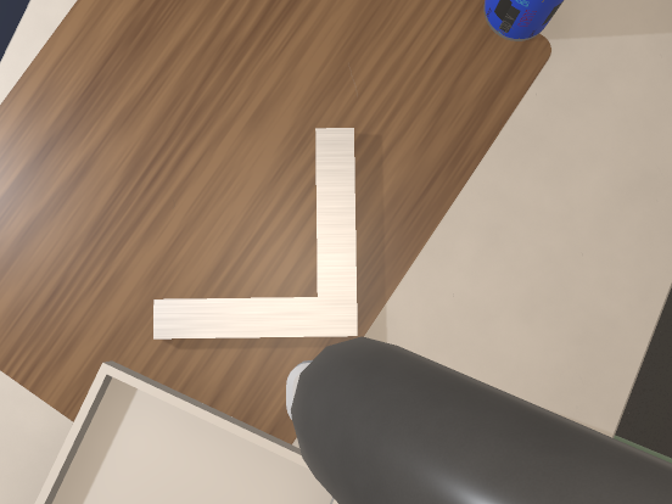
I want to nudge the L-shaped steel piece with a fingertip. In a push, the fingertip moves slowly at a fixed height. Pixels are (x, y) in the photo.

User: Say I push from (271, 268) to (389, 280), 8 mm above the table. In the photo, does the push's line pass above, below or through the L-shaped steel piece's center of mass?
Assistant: Through it

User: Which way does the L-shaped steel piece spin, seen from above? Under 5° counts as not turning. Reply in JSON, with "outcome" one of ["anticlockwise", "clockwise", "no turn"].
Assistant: {"outcome": "no turn"}
